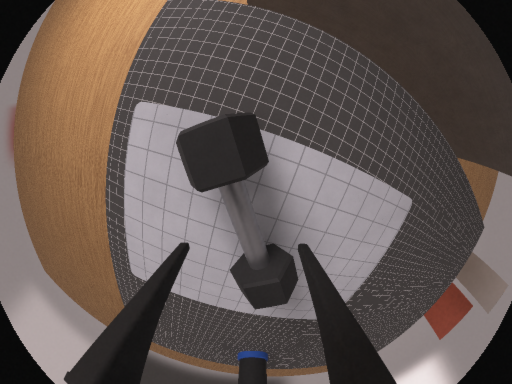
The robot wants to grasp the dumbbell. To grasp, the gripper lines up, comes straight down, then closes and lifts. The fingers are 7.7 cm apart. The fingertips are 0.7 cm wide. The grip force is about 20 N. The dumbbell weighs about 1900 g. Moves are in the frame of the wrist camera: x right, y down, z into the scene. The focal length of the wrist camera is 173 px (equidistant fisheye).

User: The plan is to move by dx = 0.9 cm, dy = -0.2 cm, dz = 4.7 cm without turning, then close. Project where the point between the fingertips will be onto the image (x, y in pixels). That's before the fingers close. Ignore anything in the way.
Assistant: (255, 230)

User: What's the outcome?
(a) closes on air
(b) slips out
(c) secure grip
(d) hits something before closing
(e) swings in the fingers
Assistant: b
